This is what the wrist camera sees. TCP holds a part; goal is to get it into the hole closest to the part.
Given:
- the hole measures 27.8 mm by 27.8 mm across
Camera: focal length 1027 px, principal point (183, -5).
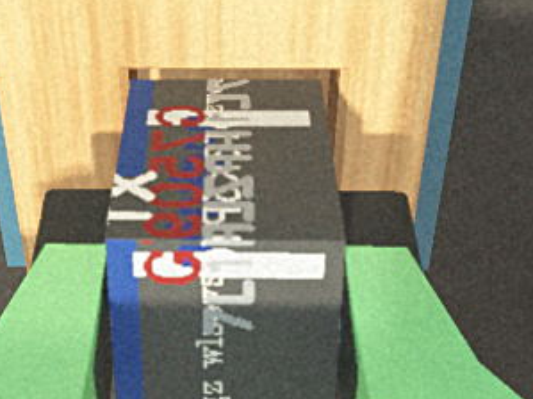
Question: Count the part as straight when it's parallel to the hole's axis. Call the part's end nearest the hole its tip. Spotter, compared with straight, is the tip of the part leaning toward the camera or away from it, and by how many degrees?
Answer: Away from the camera, 8°

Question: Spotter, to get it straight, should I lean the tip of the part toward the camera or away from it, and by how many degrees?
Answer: Toward the camera, 8°

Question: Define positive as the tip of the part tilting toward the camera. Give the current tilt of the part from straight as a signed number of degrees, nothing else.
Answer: -8

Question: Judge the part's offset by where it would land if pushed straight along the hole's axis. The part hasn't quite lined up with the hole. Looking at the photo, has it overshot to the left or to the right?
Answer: It has overshot to the left.

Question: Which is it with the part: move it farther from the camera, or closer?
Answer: Move it farther from the camera, 2.4 mm.

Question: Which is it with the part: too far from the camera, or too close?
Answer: Too close to the camera, 2.4 mm.

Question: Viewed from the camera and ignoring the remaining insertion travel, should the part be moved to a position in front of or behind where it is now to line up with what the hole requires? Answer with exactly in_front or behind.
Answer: behind
